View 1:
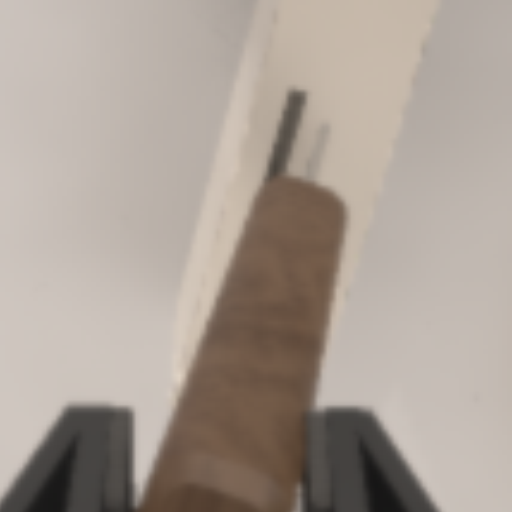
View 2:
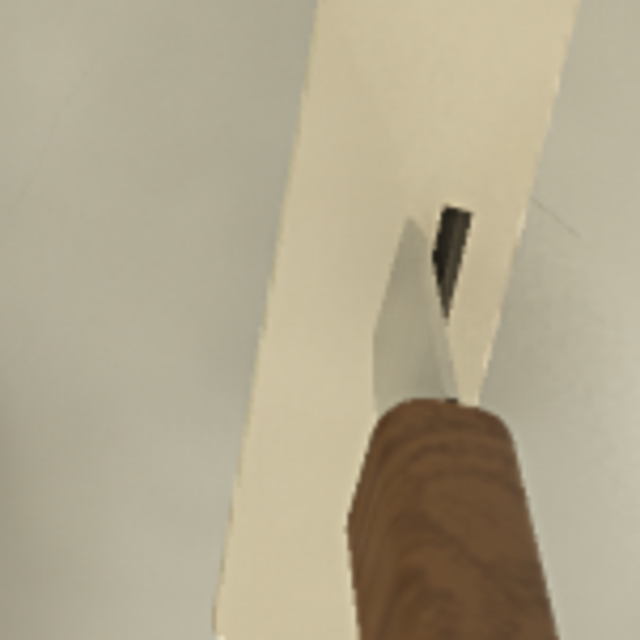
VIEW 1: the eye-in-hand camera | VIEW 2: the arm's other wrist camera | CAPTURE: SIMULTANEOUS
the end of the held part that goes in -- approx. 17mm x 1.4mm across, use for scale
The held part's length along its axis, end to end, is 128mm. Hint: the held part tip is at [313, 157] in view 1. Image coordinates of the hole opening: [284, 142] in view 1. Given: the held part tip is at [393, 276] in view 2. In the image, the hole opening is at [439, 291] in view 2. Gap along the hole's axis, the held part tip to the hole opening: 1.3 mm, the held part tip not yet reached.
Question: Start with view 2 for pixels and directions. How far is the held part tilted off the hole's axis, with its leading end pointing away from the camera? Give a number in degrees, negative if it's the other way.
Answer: -2

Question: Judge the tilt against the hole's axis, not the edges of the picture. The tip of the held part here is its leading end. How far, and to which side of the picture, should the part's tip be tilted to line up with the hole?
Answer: 8° to the right

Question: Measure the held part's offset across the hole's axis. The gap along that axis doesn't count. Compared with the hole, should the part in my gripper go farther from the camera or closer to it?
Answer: It should go farther from the camera.

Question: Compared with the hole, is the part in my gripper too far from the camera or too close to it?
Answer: It's too close to the camera.
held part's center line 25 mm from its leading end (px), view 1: [300, 202]
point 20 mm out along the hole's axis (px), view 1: [289, 182]
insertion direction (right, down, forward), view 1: [0.03, -0.52, 0.86]
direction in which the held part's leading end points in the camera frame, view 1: [0.17, -0.47, 0.87]
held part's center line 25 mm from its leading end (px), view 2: [413, 394]
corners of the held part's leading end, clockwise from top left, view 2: [406, 217], [412, 218], [380, 332], [374, 331]
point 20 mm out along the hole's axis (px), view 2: [431, 376]
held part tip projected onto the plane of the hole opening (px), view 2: [393, 271]
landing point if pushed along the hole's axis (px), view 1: [312, 155]

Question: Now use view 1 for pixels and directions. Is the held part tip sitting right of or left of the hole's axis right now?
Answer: right

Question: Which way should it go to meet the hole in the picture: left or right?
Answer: Left
